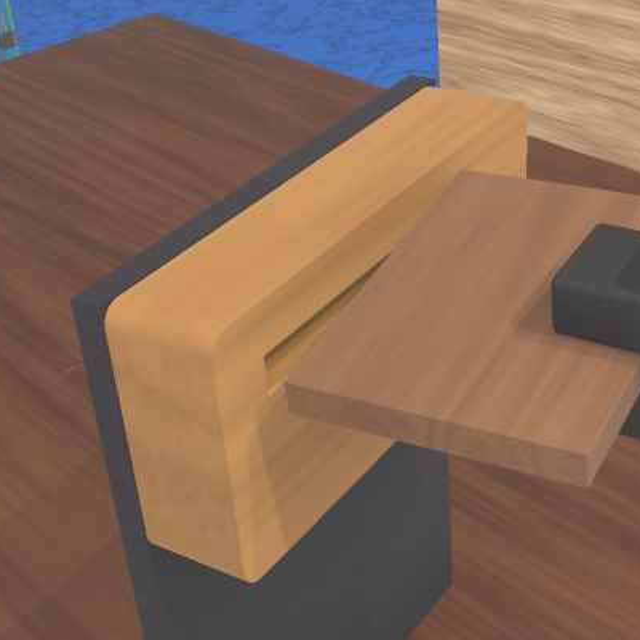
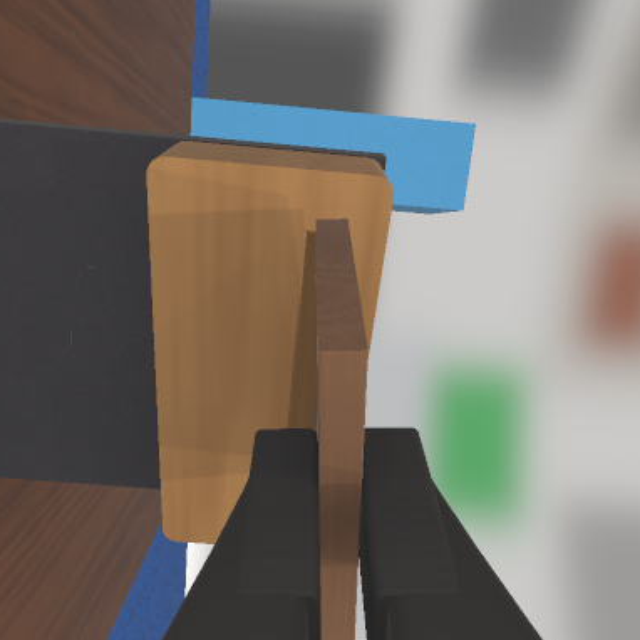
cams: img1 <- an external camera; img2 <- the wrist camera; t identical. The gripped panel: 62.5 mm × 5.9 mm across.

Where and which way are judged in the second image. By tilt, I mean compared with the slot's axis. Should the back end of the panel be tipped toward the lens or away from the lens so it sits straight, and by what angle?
Toward the lens, 4°
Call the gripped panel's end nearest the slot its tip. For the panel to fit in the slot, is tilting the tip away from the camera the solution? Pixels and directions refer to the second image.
Yes
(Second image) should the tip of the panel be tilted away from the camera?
yes
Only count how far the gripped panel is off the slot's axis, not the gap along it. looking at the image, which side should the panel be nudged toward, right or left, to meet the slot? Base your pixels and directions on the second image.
left
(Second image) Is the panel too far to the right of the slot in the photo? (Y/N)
Y
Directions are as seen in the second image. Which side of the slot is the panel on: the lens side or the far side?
the lens side
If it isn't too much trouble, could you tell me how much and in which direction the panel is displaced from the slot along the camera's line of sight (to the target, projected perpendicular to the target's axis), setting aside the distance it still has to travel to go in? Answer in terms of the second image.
4.9 mm toward the camera
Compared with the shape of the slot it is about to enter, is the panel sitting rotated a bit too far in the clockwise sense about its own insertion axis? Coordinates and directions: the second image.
No
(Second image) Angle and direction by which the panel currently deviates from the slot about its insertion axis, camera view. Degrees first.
6° counterclockwise
